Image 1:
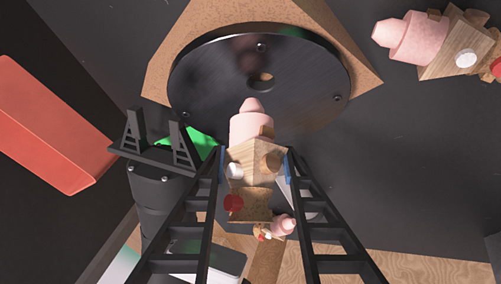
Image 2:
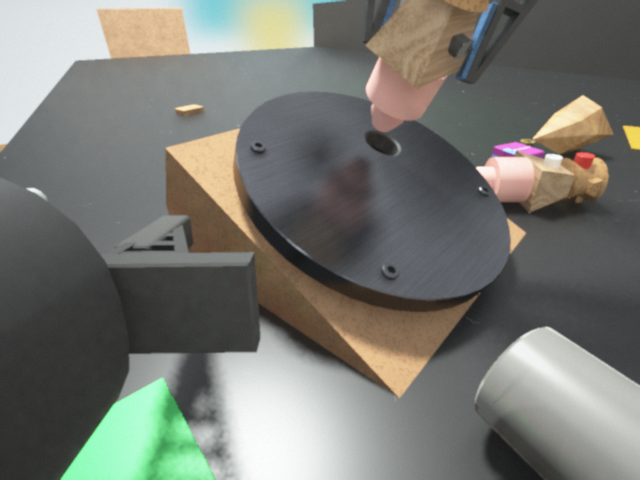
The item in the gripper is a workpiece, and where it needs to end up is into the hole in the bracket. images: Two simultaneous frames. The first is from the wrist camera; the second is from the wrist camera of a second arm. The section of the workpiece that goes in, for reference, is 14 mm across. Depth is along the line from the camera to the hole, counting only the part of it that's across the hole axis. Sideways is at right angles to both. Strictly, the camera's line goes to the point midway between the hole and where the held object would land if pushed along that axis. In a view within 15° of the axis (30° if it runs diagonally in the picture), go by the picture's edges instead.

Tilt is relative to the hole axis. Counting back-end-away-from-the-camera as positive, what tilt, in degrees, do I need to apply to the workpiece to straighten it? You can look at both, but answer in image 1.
-7.1 degrees
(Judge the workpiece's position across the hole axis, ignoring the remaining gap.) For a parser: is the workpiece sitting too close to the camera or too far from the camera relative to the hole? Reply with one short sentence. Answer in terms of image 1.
It is too far from the camera.
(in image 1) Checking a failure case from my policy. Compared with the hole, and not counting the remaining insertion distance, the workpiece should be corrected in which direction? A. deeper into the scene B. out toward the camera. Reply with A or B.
B
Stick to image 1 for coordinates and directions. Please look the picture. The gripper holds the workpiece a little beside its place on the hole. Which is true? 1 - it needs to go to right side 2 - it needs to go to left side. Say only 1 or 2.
1
